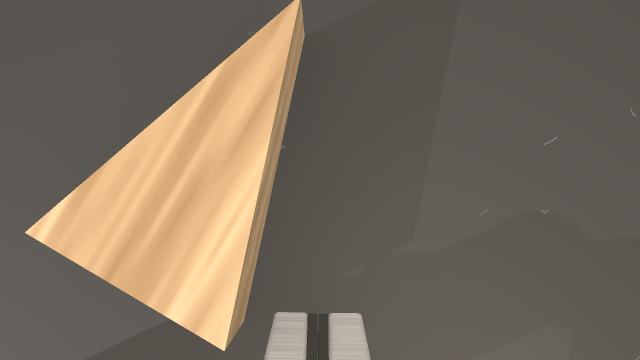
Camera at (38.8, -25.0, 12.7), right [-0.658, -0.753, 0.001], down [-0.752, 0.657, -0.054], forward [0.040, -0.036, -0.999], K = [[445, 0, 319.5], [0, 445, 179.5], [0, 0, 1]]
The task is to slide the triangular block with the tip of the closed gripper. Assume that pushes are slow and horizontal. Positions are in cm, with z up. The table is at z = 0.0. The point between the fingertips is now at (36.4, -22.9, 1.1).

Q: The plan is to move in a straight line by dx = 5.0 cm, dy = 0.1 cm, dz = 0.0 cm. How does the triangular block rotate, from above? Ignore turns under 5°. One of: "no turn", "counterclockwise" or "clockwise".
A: clockwise

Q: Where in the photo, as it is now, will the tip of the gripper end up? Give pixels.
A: (189, 184)
